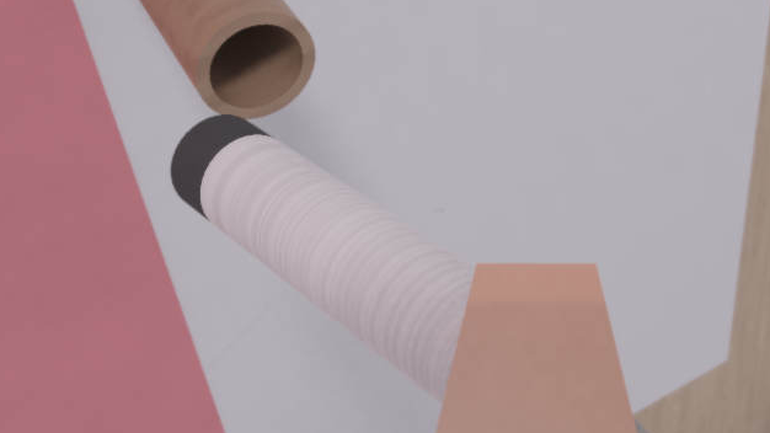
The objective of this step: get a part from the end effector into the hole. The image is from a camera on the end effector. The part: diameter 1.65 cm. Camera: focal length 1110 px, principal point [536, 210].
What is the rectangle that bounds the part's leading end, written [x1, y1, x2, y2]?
[173, 118, 254, 201]
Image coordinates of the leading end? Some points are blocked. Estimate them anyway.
[215, 160]
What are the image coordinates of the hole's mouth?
[257, 67]
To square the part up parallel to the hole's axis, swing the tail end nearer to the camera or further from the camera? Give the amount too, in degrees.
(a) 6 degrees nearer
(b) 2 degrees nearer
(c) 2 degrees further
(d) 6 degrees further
d
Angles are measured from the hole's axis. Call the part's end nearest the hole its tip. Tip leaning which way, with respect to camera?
Away from the camera.
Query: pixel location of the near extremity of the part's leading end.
[191, 129]
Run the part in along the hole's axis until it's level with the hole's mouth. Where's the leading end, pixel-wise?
[176, 96]
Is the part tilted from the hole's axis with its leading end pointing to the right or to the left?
Left
